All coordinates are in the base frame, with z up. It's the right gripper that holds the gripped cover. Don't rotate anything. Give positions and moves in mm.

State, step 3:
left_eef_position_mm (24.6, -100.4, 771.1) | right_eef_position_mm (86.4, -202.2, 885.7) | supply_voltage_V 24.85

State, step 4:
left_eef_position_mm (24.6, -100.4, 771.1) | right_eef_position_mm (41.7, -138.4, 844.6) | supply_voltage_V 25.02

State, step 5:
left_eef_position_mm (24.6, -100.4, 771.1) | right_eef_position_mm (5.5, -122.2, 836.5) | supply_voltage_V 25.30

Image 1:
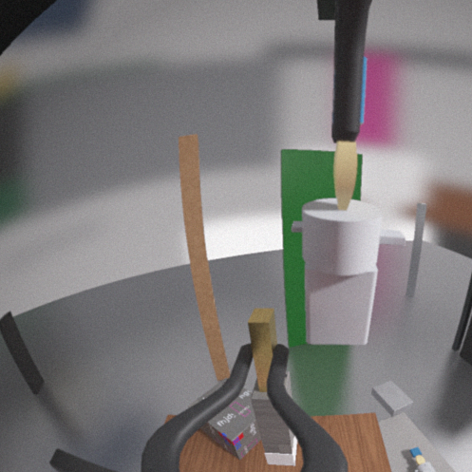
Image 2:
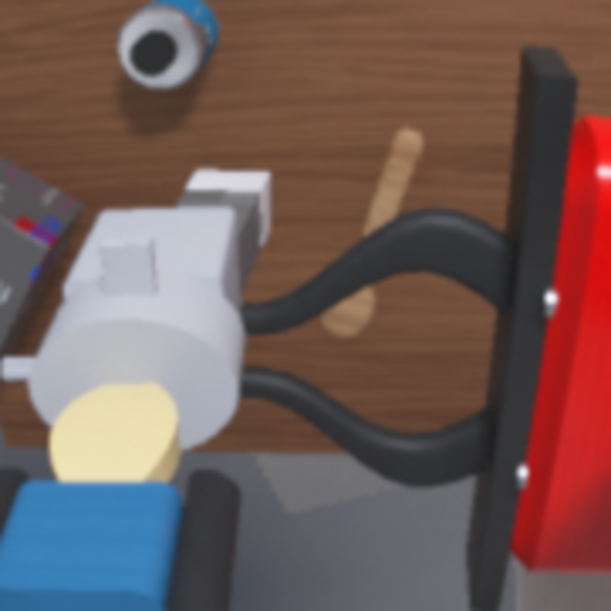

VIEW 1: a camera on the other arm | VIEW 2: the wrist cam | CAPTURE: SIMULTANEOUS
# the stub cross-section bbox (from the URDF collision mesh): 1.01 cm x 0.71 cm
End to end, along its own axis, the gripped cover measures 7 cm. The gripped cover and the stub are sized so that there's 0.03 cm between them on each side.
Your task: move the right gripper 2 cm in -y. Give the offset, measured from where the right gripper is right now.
(0.0, -20.0, 0.0)
